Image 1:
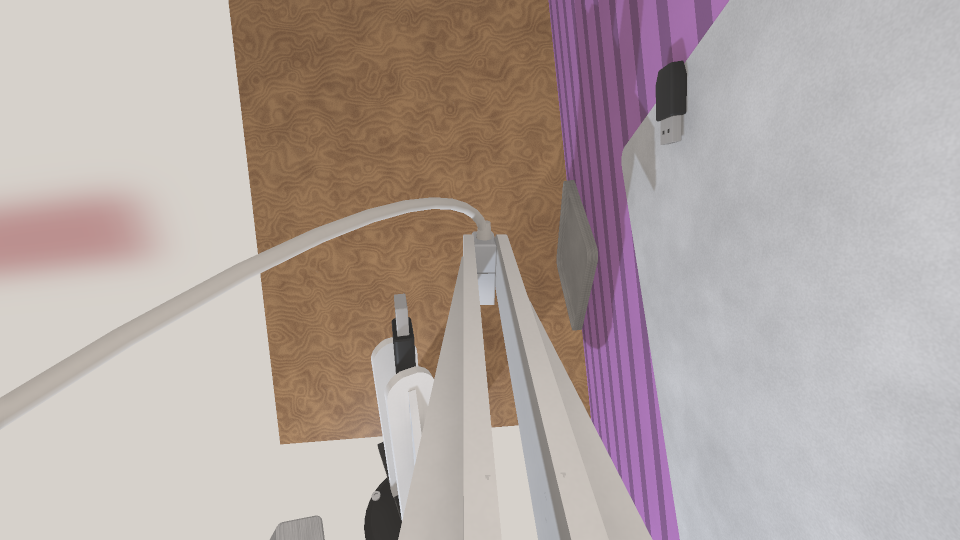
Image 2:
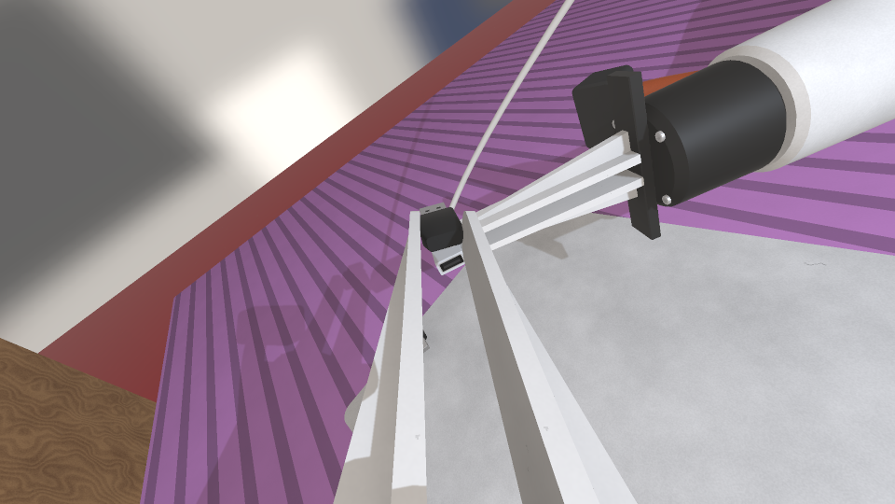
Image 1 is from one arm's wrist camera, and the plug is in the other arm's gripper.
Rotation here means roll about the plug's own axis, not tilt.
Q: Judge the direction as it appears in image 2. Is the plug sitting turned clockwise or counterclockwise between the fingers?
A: Counterclockwise
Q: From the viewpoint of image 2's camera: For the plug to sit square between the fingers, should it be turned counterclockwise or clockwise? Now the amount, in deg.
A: Clockwise, 14 deg
